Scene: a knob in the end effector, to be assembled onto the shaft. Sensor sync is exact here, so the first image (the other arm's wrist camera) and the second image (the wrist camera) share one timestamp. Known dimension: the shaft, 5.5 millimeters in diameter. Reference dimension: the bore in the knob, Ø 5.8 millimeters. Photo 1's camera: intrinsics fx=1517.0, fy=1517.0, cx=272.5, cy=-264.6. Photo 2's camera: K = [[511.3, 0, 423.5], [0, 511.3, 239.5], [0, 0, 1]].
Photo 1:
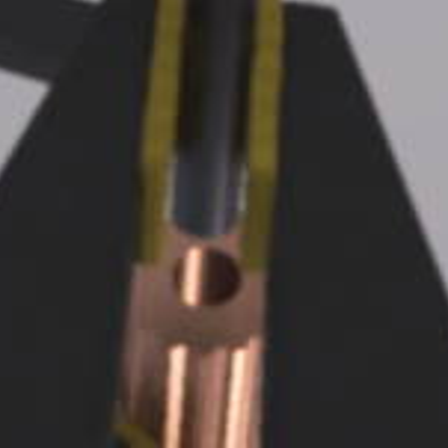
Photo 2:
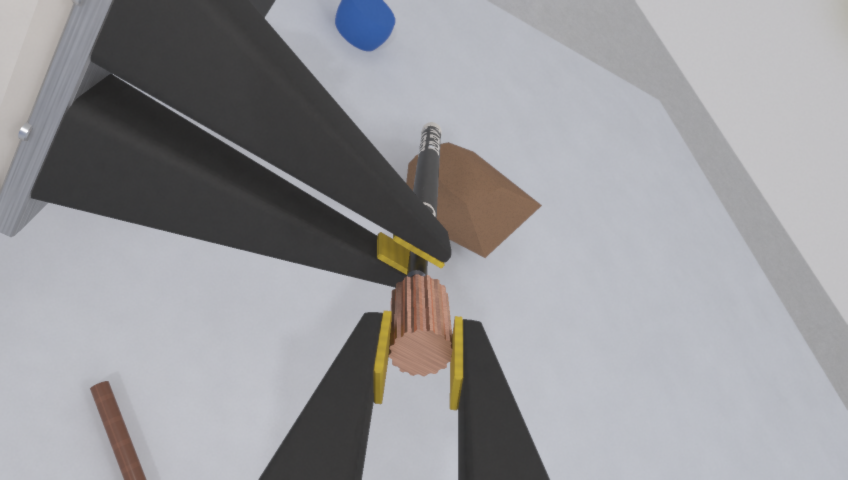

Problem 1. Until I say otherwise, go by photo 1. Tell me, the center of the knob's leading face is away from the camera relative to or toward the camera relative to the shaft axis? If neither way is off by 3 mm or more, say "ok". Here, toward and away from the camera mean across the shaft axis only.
ok

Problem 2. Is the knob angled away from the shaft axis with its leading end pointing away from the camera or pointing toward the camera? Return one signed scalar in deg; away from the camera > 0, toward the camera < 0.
-5

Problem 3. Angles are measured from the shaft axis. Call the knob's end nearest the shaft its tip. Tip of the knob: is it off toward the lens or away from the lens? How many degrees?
Toward the lens, 5°

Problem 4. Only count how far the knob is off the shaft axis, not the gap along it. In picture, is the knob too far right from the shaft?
Yes

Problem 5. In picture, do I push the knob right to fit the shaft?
No
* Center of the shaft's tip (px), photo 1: [204, 220]
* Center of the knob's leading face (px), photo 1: [207, 277]
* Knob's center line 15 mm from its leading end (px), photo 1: [198, 389]
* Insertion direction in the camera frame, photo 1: [0.08, -0.89, -0.45]
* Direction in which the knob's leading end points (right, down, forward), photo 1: [0.07, -0.84, -0.53]
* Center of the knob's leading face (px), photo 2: [419, 297]
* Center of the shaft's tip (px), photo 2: [416, 280]
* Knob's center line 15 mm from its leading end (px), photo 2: [420, 338]
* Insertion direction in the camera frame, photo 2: [0.05, -0.50, 0.87]
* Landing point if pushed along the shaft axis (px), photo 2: [420, 281]
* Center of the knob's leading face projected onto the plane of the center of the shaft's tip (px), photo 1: [212, 211]
